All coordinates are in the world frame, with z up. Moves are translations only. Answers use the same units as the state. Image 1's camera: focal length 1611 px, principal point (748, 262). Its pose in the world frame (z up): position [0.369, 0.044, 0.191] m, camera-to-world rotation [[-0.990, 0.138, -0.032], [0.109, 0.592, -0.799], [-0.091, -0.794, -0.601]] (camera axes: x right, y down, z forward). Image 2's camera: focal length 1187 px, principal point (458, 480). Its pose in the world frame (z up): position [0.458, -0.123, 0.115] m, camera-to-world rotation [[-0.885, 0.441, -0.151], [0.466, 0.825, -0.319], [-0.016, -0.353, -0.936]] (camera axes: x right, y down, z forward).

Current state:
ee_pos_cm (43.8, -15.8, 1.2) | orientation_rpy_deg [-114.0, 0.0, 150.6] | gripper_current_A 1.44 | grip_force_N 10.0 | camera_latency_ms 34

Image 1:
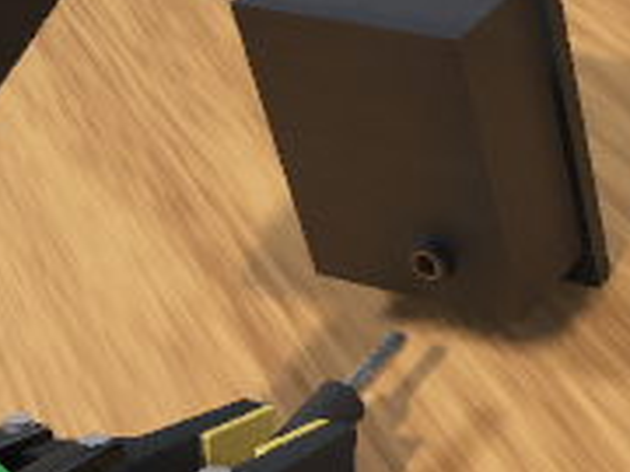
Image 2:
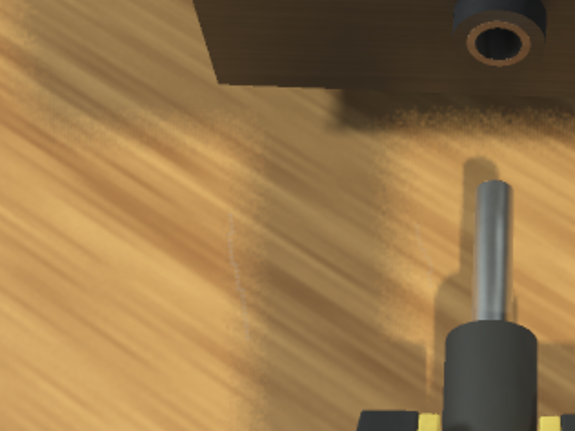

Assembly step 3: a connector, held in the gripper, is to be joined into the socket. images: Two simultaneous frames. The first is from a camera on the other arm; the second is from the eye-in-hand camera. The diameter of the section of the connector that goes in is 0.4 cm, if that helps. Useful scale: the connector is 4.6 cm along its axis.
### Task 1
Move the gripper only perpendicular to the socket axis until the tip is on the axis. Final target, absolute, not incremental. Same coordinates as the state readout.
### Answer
(43.8, -15.8, 2.0)
